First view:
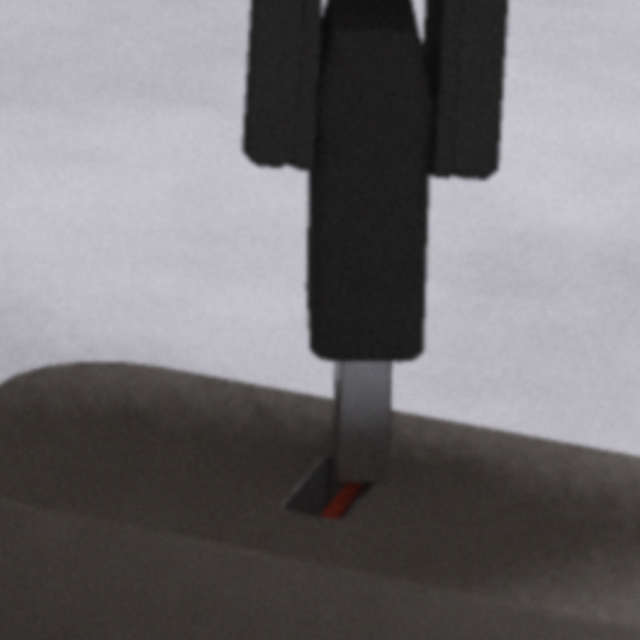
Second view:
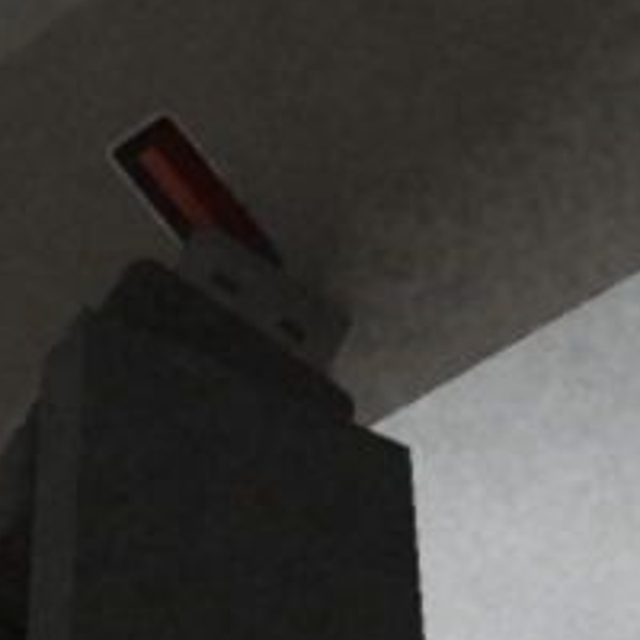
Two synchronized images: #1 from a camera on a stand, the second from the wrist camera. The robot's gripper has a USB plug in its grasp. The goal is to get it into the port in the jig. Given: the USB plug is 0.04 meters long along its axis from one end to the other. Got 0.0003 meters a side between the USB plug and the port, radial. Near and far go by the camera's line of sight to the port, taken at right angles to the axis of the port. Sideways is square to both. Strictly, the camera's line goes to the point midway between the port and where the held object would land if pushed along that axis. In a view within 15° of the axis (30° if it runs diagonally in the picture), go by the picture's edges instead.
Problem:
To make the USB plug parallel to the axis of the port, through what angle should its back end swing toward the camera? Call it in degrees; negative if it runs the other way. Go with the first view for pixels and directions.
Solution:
-1
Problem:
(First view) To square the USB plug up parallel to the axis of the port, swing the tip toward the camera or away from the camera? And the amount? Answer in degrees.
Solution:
Toward, 1 deg
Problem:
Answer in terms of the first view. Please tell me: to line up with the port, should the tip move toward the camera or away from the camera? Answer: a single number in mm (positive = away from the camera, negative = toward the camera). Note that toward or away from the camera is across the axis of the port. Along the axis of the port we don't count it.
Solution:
-7
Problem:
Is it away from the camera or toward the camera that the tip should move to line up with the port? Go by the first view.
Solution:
Toward
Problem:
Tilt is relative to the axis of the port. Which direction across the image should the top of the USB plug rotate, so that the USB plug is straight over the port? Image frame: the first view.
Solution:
Right
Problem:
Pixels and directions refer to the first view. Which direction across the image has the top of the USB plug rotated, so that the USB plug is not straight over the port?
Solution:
Left
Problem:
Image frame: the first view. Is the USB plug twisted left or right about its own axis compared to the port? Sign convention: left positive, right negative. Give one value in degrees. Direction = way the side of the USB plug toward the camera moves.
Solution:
-19
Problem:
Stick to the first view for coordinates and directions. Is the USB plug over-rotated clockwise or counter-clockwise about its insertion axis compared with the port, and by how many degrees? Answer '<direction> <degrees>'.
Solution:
counter-clockwise 19
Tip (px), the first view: (360, 454)
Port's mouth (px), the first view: (333, 487)
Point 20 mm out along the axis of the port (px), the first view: (350, 266)
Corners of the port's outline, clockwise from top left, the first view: (327, 455), (384, 466), (340, 521), (281, 509)
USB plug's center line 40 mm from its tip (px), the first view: (372, 11)
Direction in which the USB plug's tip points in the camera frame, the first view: [-0.01, 0.95, 0.33]
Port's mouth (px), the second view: (198, 207)
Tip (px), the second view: (262, 292)
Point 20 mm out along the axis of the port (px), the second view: (109, 358)
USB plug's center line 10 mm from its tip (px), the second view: (223, 361)
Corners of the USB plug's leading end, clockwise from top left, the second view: (204, 216), (355, 320), (318, 368), (170, 265)
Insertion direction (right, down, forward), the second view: [0.28, -0.58, 0.76]
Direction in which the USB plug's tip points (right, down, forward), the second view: [0.28, -0.54, 0.79]
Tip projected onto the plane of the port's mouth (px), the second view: (263, 290)
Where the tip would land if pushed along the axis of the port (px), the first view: (359, 458)
